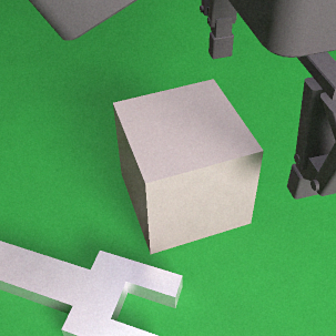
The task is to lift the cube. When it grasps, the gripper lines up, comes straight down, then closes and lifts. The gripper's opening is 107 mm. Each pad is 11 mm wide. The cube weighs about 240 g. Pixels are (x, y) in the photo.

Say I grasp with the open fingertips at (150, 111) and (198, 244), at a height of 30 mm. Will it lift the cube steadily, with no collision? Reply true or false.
true
